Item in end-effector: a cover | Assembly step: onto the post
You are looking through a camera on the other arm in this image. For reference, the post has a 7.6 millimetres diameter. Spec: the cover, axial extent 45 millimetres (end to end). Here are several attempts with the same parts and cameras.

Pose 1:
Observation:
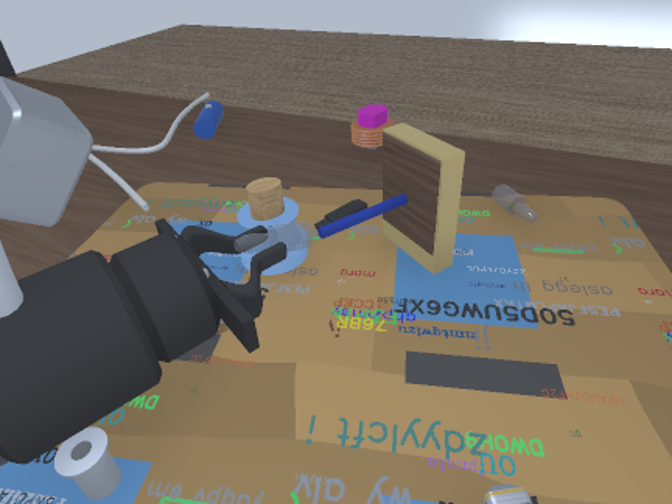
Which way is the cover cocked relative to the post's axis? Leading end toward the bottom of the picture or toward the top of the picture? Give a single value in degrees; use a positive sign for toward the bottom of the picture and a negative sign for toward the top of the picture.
+11.4
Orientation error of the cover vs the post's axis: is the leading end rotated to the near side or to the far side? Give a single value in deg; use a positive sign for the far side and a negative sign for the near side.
+9.0
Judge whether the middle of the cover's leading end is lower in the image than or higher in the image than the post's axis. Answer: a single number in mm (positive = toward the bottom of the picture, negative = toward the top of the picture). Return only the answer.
-2.8
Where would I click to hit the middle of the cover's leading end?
[306, 234]
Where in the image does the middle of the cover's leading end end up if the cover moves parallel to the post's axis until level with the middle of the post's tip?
[323, 227]
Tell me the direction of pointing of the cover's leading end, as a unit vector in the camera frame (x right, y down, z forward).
[0.83, -0.11, 0.54]

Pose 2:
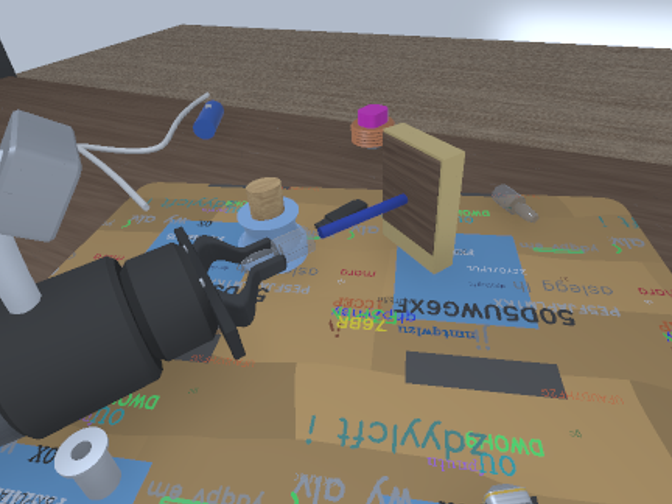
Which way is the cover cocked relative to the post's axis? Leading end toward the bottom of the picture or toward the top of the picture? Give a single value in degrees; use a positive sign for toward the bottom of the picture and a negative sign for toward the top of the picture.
-1.5
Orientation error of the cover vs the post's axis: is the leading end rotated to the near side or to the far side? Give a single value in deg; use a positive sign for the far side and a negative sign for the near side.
-3.1
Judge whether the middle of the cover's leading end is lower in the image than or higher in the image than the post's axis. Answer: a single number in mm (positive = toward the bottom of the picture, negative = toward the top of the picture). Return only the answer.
+0.1
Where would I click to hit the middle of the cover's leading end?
[309, 238]
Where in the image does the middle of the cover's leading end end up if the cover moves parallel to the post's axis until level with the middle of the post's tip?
[320, 233]
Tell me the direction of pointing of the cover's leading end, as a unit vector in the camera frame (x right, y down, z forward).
[0.85, -0.37, 0.38]

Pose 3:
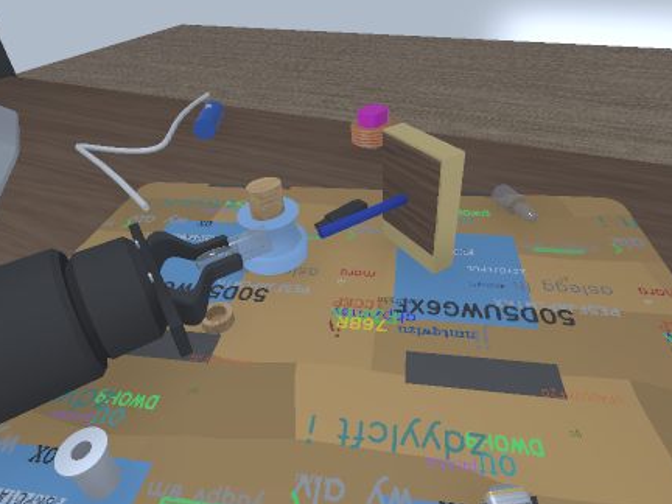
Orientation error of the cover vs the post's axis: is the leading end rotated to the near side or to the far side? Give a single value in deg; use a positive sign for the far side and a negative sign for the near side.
-14.8
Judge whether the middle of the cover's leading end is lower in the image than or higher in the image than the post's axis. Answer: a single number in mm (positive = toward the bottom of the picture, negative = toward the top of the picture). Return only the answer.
-10.0
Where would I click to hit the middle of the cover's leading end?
[268, 237]
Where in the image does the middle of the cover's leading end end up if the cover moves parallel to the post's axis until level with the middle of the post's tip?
[313, 219]
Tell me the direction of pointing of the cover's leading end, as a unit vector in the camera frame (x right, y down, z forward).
[0.92, -0.35, 0.18]

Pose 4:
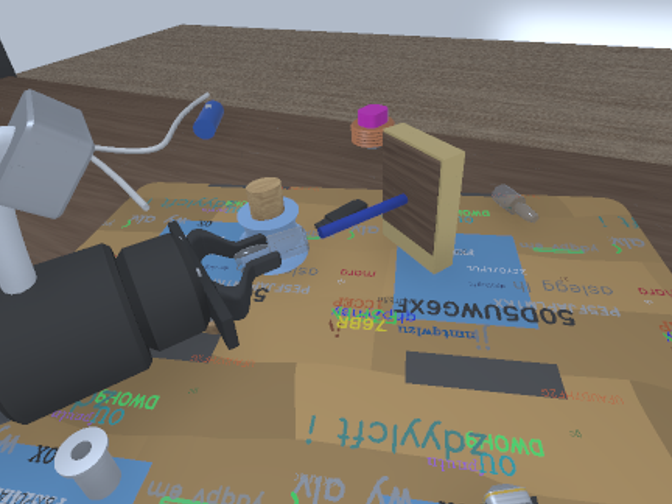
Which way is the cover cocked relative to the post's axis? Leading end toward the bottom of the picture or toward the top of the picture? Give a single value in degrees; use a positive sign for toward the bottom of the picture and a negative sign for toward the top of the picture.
+4.8
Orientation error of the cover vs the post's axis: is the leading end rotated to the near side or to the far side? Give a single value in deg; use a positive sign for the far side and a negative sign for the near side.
-12.6
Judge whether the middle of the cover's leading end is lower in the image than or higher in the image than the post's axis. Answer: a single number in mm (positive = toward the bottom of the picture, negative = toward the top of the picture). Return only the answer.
-0.8
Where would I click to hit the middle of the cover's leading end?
[305, 238]
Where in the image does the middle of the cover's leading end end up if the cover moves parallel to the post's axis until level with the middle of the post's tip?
[318, 232]
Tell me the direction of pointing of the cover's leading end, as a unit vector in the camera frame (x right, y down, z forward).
[0.93, -0.29, 0.21]

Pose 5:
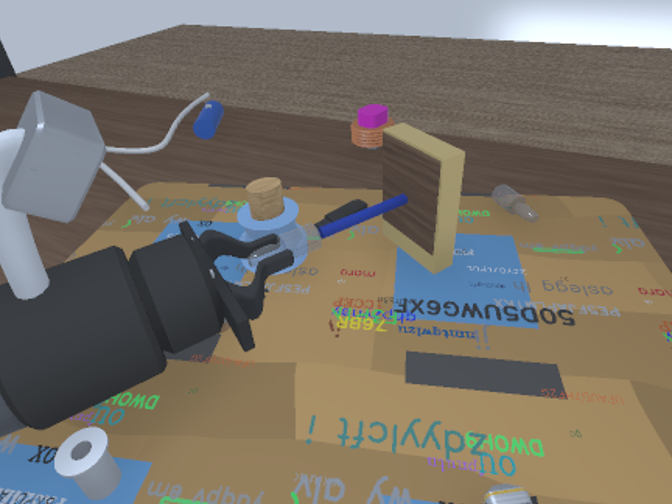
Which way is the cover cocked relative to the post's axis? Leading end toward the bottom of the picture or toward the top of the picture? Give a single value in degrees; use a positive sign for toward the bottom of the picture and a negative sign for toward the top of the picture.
+0.1
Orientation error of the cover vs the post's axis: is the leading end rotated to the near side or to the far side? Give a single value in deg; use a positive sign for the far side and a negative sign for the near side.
-0.1
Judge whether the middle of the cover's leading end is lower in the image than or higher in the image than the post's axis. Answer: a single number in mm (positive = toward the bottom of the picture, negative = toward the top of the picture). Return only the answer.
-0.2
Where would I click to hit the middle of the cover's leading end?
[315, 235]
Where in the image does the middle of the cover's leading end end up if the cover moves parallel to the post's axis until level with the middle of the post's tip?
[320, 233]
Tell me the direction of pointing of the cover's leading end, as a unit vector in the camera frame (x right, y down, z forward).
[0.84, -0.33, 0.42]

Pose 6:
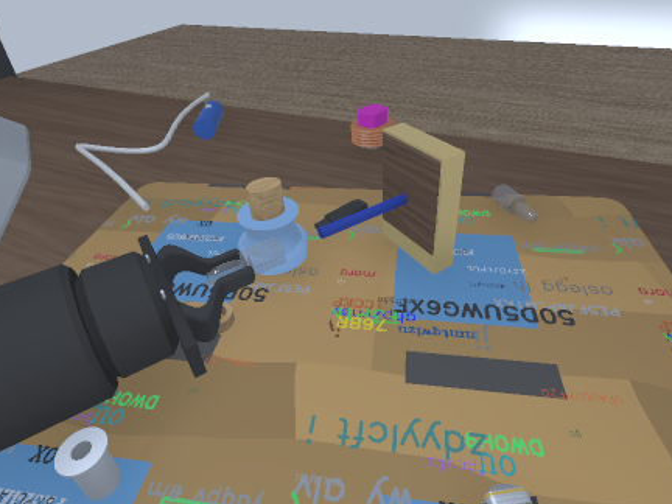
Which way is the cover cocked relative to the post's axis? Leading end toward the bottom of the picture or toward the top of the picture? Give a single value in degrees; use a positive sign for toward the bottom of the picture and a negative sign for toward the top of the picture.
0.0
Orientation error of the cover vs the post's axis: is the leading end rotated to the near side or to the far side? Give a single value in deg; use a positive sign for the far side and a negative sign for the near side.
0.0
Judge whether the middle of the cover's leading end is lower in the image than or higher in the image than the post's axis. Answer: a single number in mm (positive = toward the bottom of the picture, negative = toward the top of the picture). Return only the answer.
0.0
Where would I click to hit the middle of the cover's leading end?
[279, 250]
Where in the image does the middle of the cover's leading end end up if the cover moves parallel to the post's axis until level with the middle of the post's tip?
[320, 233]
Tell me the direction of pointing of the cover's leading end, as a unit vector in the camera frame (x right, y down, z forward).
[0.84, -0.33, 0.42]

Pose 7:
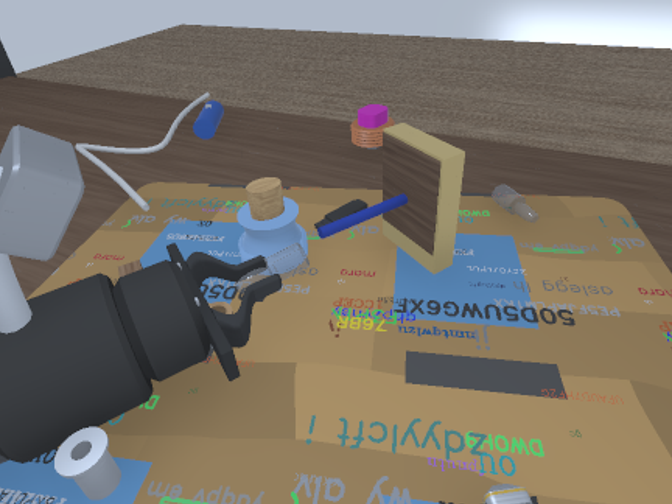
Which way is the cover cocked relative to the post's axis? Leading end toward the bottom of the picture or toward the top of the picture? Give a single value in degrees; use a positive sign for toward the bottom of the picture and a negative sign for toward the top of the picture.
-4.7
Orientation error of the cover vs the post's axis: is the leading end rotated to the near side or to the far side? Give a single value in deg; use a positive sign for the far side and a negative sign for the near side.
-10.9
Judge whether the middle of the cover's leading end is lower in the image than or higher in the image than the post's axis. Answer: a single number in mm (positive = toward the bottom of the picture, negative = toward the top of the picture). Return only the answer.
+7.9
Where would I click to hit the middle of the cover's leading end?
[303, 254]
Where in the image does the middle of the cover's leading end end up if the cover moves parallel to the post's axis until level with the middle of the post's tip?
[324, 245]
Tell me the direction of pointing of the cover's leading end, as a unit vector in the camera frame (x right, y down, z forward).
[0.86, -0.44, 0.25]

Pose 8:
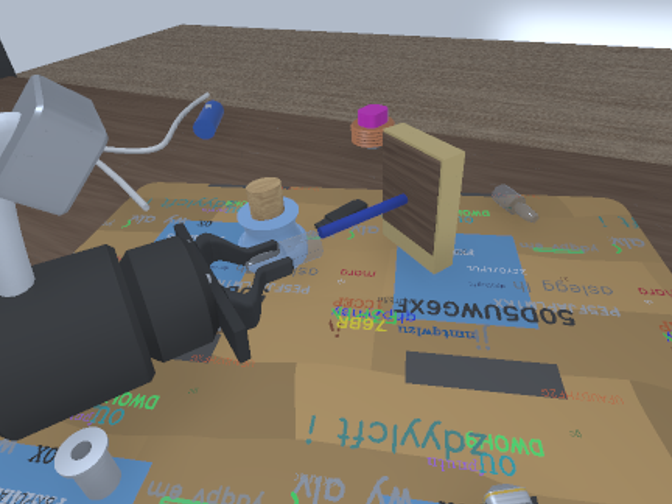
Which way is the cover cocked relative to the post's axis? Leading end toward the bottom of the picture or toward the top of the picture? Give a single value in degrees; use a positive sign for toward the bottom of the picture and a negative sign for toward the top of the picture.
+2.8
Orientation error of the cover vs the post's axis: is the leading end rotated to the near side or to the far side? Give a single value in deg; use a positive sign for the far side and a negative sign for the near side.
+2.6
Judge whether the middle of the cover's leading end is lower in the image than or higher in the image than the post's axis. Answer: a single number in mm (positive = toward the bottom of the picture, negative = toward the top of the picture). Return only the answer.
+4.9
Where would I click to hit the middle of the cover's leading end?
[316, 243]
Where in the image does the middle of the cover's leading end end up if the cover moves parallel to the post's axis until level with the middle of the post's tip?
[328, 238]
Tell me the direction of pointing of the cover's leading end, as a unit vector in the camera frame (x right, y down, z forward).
[0.84, -0.28, 0.46]
